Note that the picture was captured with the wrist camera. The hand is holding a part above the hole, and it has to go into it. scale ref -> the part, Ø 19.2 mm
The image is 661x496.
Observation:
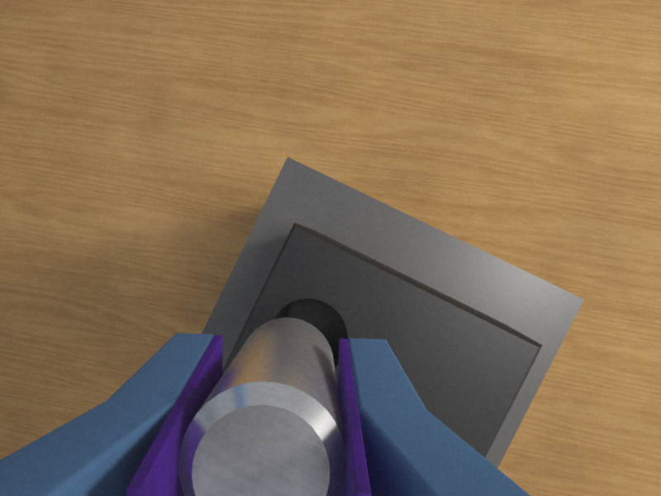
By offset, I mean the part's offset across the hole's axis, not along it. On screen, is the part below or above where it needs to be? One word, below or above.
below
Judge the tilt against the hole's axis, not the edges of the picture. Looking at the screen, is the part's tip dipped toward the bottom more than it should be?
No
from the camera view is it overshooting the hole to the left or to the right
to the left
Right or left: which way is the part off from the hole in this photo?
It's off to the left.
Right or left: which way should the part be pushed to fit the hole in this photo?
It should be pushed to the right.
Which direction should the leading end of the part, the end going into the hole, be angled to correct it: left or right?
right
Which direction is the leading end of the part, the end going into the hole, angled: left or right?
left
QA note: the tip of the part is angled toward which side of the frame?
Left
